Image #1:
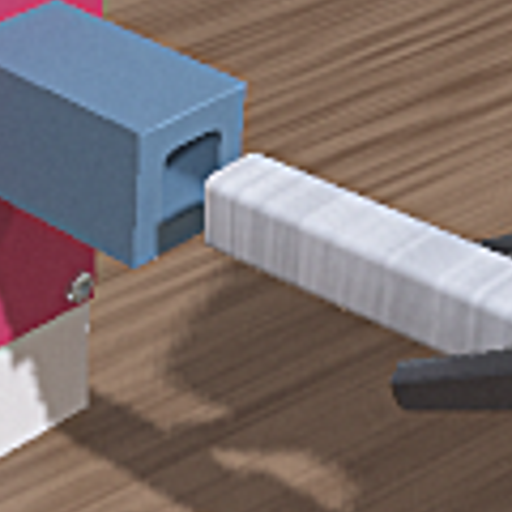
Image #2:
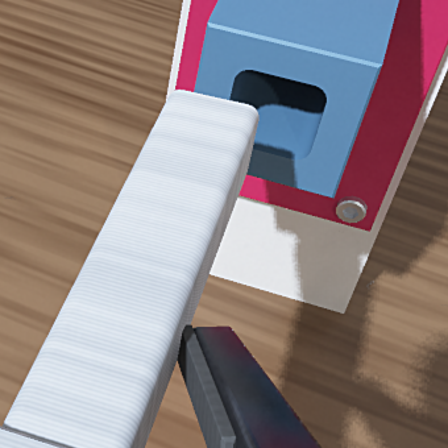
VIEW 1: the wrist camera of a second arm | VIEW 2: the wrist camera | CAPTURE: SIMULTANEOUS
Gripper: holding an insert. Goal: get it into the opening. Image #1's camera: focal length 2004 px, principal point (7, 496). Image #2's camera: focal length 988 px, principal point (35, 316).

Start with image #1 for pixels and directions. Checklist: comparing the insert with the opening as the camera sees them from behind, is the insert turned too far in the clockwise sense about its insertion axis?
No
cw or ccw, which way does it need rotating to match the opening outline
cw
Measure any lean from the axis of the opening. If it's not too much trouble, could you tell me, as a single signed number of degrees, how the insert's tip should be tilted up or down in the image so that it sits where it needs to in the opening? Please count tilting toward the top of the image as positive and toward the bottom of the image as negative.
+2°
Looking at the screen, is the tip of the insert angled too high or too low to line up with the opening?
Too low
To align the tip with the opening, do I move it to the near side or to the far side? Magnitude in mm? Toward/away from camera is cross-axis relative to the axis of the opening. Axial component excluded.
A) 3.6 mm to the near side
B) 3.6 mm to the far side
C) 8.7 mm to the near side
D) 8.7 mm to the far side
D
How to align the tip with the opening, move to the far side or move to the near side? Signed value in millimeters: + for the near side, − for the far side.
-8.7
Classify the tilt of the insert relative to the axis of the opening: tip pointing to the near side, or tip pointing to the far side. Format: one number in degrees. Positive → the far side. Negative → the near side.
+1
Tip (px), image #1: (231, 199)
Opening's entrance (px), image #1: (191, 177)
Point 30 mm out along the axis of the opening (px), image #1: (331, 245)
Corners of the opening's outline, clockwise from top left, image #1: (164, 153), (222, 125), (217, 199), (160, 228)
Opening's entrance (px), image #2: (273, 115)
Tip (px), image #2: (208, 135)
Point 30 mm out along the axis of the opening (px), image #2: (226, 244)
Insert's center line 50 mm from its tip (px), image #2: (96, 392)
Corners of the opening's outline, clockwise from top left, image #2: (237, 66), (331, 89), (307, 163), (220, 140)
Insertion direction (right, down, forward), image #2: [0.36, -0.70, 0.62]
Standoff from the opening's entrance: 15.0 mm
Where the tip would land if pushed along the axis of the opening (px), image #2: (233, 77)
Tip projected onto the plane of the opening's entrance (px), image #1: (162, 165)
